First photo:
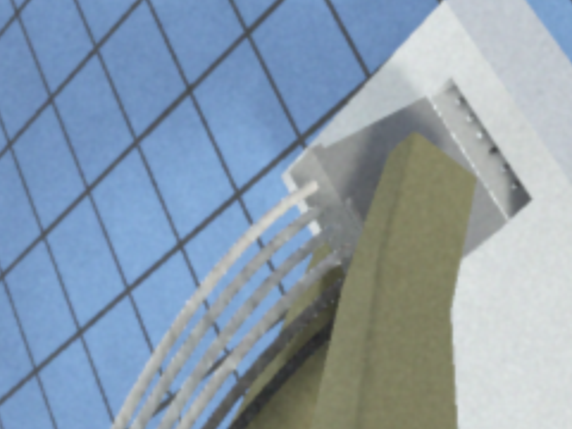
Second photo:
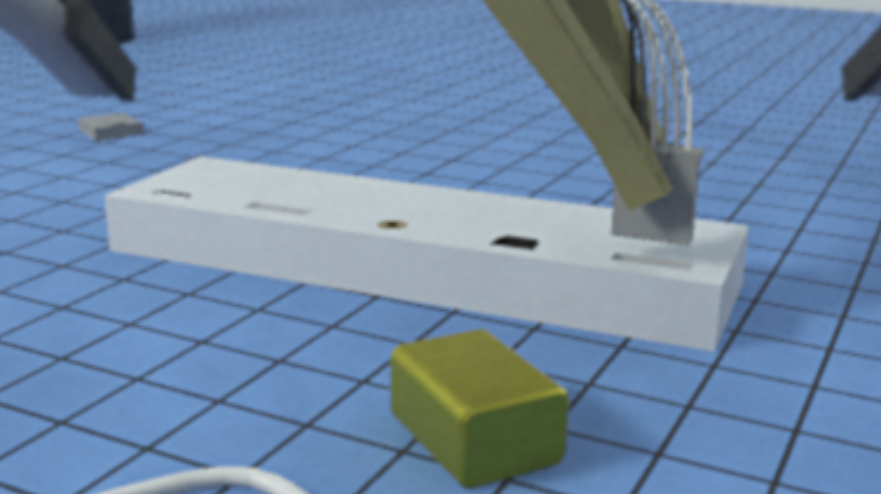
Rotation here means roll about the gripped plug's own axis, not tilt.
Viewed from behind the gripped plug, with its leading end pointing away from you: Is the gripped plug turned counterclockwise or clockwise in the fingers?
counterclockwise

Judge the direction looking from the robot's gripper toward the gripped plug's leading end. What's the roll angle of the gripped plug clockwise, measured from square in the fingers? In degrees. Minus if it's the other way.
-2.7
